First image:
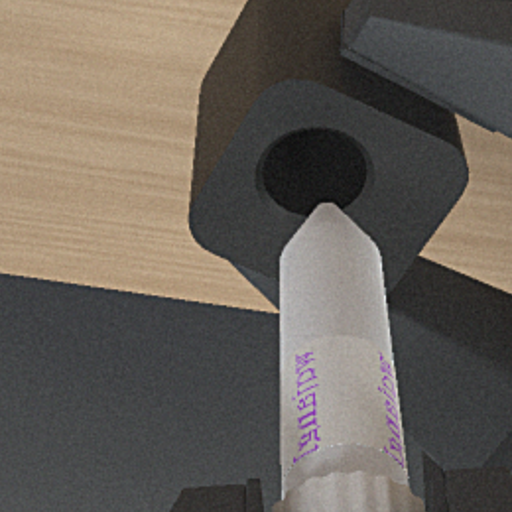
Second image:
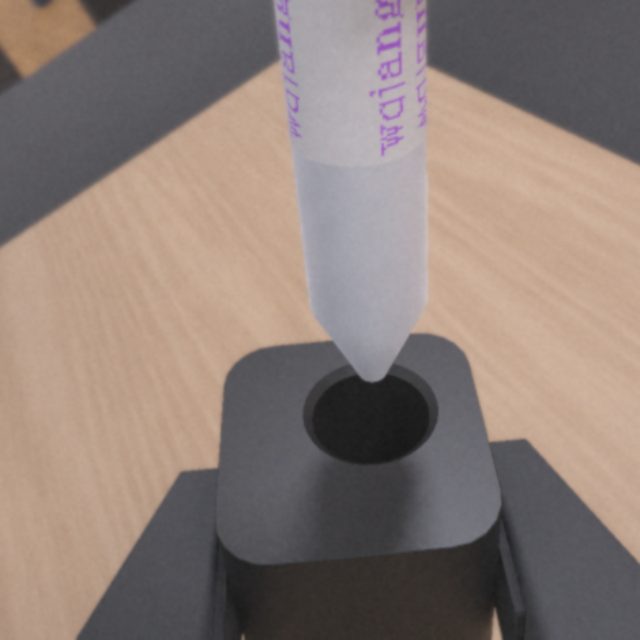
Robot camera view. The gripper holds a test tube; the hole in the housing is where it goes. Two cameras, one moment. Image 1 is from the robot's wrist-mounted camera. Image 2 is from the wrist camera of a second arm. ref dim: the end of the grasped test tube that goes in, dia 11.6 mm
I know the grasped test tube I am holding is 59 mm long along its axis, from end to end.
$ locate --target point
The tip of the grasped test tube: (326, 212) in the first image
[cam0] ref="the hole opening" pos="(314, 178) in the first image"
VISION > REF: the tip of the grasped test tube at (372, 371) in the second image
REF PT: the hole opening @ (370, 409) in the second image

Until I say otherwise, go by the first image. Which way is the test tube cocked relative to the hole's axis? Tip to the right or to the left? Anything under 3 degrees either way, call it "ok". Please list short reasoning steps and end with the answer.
Tip at (326, 212)
30 mm back along its center line: (338, 385)
If it were straight, that would be at (338, 385)
The difference has a component of 0.1 px to the left
At about 9.97 px/mm, that's 0.1 / 9.97 = 0.0 mm
Its rear end leans asin(0.0 / 30) = 0° that way
Answer: ok
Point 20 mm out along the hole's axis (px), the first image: (320, 278)
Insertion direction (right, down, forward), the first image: [-0.04, -0.56, 0.83]
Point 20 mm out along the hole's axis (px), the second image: (360, 270)
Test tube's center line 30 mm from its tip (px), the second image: (357, 121)
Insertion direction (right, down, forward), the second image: [0.06, 0.80, 0.60]
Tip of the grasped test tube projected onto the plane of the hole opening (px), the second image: (375, 417)
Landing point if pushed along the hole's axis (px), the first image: (324, 178)

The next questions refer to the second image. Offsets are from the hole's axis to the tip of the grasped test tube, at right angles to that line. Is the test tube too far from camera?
No

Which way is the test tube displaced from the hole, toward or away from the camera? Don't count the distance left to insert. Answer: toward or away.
toward
